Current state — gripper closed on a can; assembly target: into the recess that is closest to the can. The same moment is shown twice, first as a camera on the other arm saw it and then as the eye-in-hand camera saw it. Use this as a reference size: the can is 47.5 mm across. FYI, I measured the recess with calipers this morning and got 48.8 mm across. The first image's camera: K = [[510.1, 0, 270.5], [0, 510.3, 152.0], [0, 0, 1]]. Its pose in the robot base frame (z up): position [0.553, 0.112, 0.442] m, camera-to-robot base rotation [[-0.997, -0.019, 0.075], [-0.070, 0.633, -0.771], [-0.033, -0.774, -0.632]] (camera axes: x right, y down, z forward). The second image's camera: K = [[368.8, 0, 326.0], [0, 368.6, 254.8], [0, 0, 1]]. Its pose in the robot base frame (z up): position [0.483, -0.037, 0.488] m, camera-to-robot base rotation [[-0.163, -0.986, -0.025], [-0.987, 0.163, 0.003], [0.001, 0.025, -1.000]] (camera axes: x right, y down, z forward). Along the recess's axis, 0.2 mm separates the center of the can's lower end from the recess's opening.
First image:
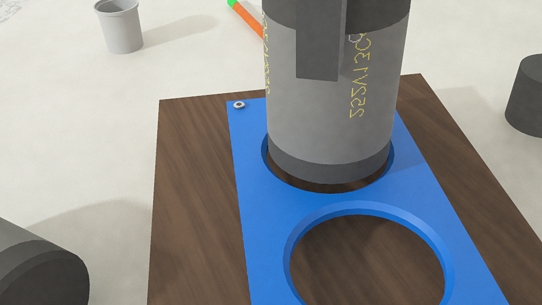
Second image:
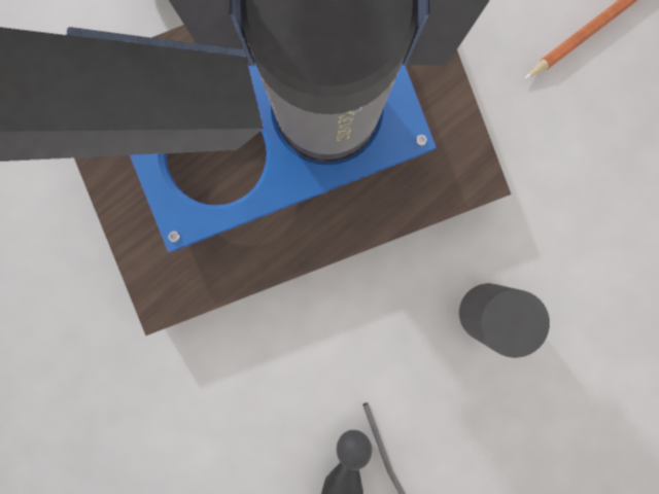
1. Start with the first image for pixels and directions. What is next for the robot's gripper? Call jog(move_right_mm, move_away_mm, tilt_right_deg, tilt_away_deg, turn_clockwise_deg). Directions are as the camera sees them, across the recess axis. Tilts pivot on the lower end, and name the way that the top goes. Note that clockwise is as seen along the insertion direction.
jog(-0.4, -0.1, 0, 0, 0)
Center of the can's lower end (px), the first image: (327, 147)
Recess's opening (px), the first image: (326, 147)
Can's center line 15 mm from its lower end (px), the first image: (329, 116)
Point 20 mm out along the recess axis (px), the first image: (328, 106)
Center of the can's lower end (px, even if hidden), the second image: (327, 108)
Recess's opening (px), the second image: (327, 108)
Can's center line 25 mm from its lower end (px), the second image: (327, 85)
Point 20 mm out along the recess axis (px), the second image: (327, 90)
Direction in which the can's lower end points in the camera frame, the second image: [0.00, -0.03, 1.00]
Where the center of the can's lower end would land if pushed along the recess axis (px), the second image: (327, 109)
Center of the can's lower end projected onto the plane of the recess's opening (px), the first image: (327, 147)
